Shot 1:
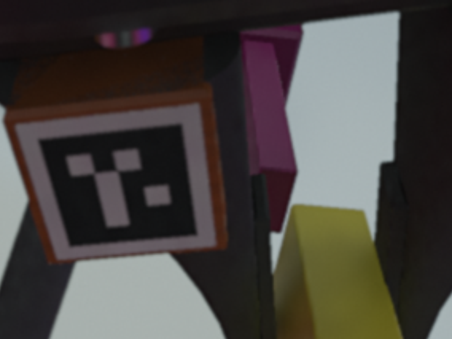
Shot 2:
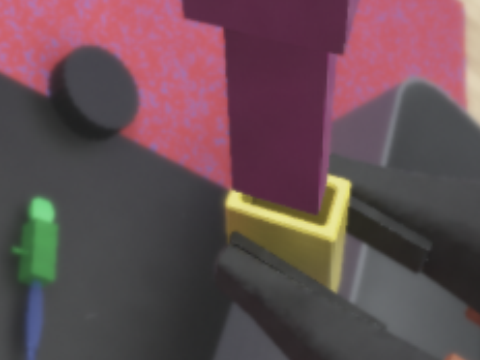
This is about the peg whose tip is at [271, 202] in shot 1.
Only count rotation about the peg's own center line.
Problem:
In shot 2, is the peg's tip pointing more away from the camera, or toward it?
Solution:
Away
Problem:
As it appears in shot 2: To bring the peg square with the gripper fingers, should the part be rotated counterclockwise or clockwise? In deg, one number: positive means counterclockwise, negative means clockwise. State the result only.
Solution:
+21
